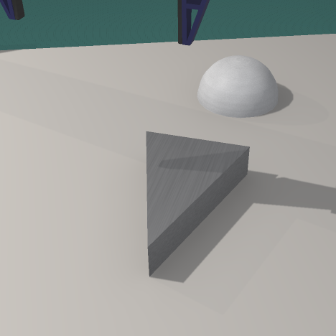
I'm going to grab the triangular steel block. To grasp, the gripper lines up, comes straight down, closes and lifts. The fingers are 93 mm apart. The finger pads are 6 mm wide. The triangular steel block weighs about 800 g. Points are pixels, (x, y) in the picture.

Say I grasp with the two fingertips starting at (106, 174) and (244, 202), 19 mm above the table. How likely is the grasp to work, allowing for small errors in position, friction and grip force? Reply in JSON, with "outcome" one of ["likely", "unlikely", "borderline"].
{"outcome": "borderline"}
